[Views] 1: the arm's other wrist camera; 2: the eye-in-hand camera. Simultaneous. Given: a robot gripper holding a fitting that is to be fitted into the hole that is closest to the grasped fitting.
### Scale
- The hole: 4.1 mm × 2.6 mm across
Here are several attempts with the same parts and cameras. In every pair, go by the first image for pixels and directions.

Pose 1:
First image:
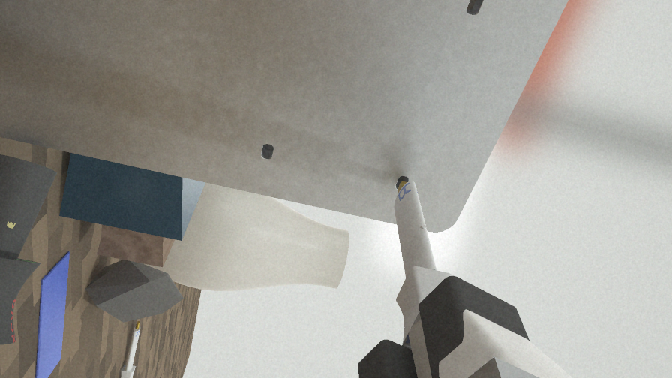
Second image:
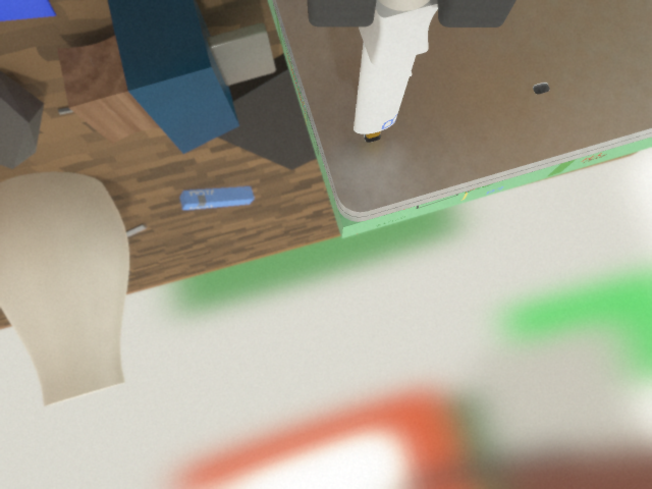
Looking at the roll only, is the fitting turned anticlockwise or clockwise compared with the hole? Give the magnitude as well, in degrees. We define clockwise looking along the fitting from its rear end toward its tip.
0.0 deg

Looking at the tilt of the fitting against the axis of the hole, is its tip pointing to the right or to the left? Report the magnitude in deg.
0.0 deg

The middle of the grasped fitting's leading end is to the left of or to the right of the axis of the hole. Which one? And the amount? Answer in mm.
Left, 0.1 mm

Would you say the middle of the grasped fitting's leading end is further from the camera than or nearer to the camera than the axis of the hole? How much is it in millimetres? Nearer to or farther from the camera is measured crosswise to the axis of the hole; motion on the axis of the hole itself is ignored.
Further, 0.1 mm

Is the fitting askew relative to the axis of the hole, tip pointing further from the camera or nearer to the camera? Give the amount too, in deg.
0.0 deg

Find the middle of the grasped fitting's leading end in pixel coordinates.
(402, 187)

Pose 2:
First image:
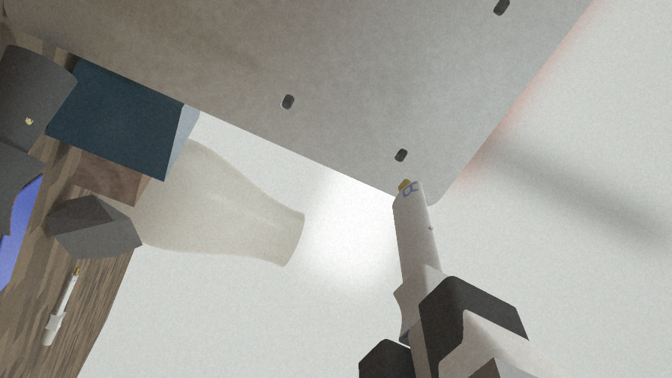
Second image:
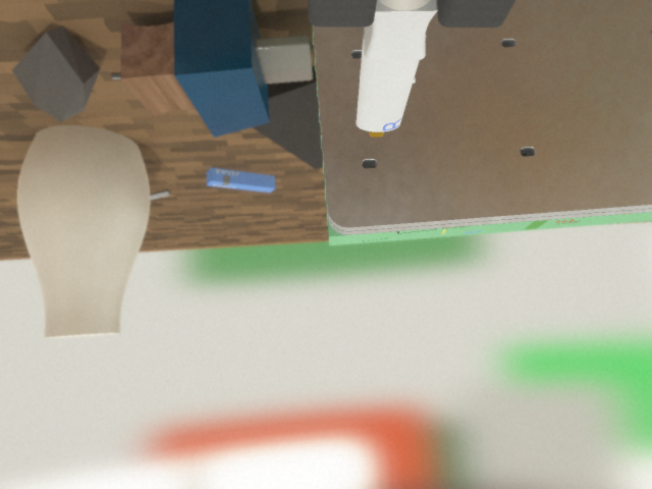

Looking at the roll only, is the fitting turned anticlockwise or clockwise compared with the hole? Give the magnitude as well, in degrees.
Clockwise, 5.1 deg

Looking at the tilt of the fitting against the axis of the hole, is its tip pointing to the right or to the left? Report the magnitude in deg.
Right, 0.8 deg

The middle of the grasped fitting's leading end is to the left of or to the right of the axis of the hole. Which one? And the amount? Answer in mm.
Left, 0.8 mm

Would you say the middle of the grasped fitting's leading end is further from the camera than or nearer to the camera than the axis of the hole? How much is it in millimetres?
Nearer, 1.2 mm

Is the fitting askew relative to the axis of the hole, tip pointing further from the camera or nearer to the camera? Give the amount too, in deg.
Nearer, 0.8 deg

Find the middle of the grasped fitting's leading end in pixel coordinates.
(404, 184)
